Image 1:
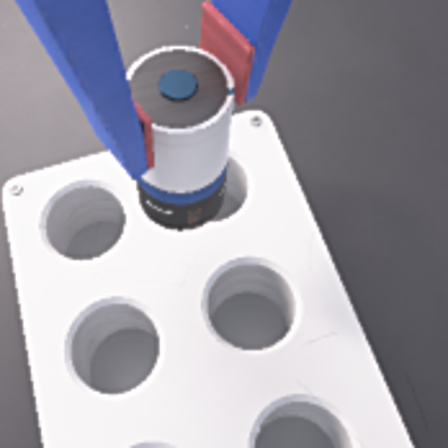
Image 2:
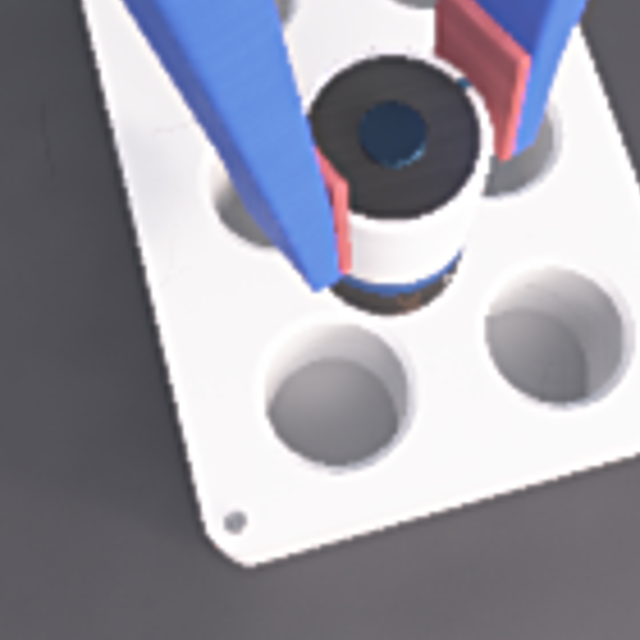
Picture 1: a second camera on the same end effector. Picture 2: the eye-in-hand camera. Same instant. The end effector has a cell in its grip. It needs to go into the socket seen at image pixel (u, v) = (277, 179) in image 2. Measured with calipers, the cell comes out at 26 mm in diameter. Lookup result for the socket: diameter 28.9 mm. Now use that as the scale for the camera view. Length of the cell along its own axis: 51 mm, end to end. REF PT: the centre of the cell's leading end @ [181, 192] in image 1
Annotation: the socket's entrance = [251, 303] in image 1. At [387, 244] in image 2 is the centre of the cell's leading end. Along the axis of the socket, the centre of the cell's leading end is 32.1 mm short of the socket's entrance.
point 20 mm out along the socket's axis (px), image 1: [253, 284]
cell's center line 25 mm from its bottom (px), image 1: [179, 146]
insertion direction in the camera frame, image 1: [0.07, 0.48, 0.87]
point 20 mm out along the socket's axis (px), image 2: [275, 138]
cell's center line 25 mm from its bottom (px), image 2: [389, 198]
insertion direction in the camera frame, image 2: [-0.07, 0.31, 0.95]
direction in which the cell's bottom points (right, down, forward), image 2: [-0.02, 0.27, 0.96]
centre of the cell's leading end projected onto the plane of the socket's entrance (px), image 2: [376, 297]
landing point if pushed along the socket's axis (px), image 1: [187, 233]
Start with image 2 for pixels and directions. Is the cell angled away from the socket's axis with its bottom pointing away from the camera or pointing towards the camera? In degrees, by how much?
3 degrees away
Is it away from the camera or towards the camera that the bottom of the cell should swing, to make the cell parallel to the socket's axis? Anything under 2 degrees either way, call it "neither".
towards
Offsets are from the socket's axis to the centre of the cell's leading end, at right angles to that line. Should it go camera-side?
No.
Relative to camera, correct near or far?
Far
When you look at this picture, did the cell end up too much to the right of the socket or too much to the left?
right
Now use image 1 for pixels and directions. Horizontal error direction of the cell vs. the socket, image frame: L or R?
L
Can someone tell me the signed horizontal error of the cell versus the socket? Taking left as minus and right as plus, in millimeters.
-20.2 mm
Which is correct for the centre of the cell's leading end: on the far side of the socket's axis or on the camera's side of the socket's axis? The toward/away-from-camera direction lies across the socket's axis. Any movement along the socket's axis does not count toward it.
far side
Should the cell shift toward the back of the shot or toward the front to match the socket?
Toward the front
